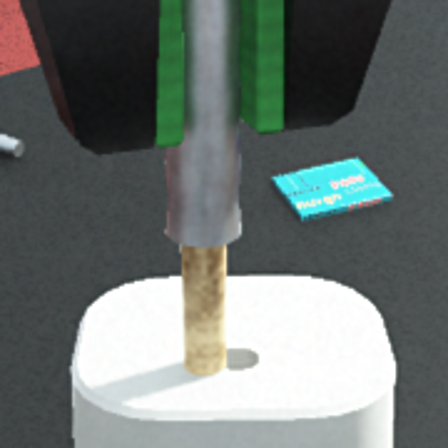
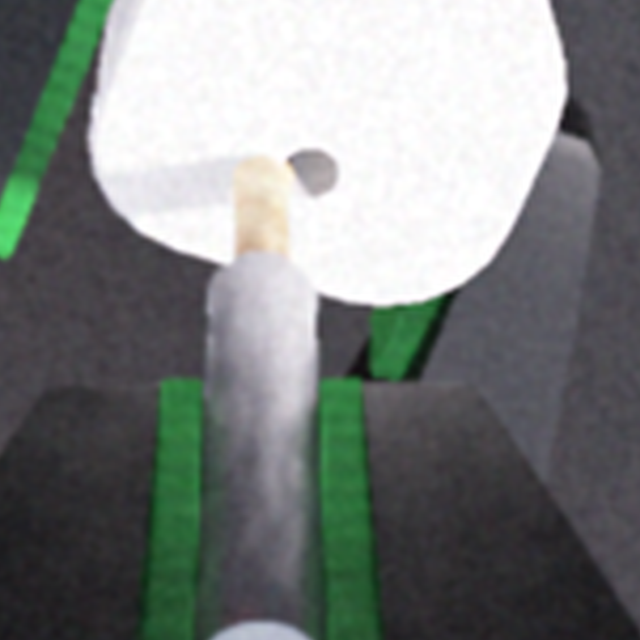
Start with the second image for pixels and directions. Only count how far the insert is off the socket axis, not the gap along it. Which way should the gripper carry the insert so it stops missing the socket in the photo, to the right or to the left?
It should carry it to the right.
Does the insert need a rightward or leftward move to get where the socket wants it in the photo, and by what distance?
Rightward, 3 mm
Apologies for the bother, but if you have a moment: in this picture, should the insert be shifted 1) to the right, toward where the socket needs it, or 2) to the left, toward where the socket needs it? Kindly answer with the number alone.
1
